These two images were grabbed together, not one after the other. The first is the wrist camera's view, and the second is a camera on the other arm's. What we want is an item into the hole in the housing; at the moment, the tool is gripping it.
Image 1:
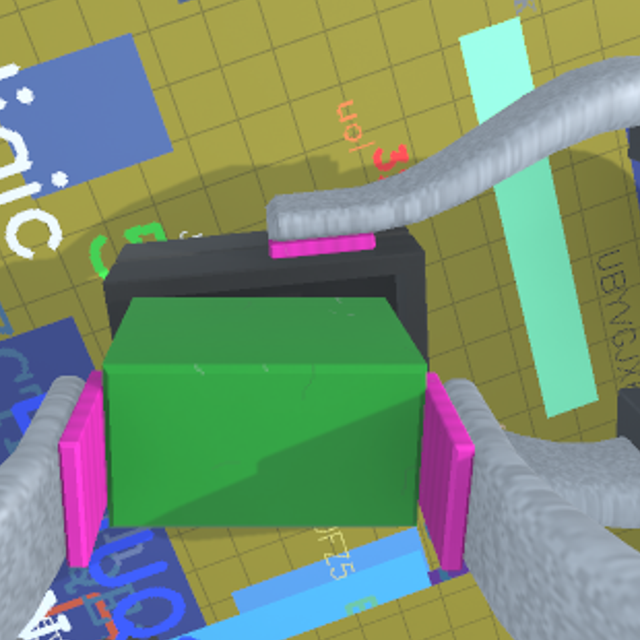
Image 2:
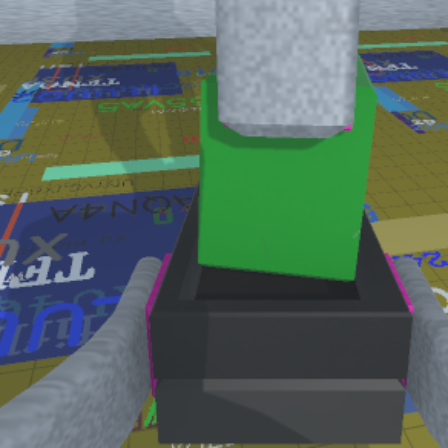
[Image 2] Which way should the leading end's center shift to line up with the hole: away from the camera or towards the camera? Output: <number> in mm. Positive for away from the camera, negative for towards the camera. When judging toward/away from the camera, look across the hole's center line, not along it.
-2.3

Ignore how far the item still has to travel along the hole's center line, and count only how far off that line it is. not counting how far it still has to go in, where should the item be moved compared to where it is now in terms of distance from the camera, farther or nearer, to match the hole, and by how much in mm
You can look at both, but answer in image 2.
nearer, 2.3 mm

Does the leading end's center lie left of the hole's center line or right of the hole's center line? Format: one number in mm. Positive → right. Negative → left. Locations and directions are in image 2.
1.5

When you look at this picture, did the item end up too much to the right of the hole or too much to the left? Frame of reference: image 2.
right

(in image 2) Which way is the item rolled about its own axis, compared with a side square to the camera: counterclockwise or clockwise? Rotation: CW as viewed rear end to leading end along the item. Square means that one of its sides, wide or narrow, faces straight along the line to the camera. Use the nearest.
clockwise

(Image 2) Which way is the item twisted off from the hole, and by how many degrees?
Clockwise, 6°

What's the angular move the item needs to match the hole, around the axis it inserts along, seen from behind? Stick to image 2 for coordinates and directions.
6 degrees counterclockwise

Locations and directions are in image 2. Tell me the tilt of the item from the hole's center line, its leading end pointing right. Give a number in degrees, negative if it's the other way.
-3

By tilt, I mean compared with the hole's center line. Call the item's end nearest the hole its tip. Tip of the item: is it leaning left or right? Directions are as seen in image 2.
Left.

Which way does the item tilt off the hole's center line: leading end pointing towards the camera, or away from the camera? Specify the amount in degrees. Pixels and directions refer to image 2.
away, 1°

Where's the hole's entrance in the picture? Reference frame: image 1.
(272, 365)

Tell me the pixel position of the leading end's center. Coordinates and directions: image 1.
(258, 361)

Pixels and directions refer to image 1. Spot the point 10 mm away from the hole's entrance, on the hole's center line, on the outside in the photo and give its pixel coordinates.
(274, 394)

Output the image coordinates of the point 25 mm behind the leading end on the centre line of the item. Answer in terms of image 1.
(263, 434)

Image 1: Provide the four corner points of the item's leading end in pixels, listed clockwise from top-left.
(139, 300), (378, 300), (372, 419), (143, 419)

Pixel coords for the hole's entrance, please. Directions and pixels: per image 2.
(277, 229)

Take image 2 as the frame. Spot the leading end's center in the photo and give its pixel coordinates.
(285, 218)

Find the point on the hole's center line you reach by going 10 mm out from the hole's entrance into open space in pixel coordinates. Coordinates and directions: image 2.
(277, 178)

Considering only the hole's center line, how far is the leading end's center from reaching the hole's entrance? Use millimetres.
1.1 mm

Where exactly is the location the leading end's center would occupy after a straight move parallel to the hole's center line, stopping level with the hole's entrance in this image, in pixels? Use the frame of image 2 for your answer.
(285, 224)

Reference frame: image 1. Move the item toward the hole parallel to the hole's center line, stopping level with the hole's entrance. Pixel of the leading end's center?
(258, 358)

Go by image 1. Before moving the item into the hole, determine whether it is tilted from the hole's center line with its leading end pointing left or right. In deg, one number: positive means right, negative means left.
-1

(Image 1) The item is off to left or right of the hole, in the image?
Left

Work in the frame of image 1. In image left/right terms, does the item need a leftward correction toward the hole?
No
